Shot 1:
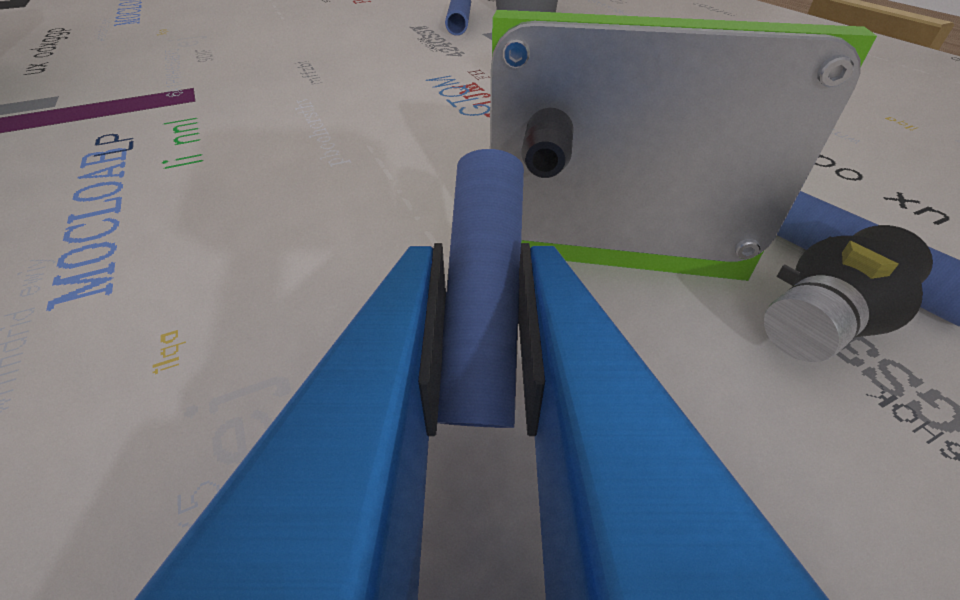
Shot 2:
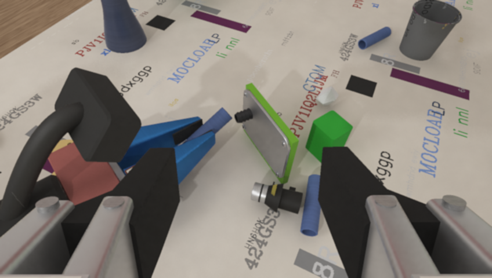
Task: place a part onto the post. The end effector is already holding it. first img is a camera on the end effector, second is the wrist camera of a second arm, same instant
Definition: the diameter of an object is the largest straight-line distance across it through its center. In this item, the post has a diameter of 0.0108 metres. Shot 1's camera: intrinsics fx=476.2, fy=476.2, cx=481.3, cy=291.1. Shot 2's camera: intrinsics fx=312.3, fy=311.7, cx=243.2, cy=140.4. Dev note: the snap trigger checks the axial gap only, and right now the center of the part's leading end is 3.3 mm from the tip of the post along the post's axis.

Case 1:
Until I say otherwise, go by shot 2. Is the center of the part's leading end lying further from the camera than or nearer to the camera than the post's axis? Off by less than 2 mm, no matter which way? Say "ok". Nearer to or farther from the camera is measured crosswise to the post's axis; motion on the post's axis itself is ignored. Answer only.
further
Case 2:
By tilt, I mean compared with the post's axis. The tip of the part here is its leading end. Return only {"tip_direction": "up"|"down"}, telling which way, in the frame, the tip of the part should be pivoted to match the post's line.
{"tip_direction": "down"}
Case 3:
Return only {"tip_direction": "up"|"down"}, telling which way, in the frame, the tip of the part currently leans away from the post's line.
{"tip_direction": "up"}
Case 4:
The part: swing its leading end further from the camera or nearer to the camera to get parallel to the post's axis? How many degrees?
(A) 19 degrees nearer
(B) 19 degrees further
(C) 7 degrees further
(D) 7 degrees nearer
B
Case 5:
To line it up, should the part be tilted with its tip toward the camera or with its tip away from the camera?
Tilt it 19° with its tip away from the camera.
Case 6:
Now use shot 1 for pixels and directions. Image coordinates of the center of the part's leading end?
(490, 167)
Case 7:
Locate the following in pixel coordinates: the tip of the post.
(545, 160)
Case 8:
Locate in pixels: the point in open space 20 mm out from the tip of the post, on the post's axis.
(536, 214)
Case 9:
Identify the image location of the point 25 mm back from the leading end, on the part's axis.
(483, 281)
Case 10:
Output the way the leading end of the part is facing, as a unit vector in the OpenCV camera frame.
[0.06, -0.95, 0.31]
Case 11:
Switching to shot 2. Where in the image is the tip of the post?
(236, 118)
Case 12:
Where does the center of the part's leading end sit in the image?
(227, 112)
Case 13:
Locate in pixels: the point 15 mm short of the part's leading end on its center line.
(215, 123)
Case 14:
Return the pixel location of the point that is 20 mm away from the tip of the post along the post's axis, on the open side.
(215, 126)
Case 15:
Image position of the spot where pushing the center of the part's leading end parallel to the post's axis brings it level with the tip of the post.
(230, 111)
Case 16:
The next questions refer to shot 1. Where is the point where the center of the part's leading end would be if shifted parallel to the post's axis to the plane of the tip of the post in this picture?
(492, 160)
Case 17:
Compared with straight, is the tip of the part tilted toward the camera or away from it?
The tip is tilted 27° toward the camera.
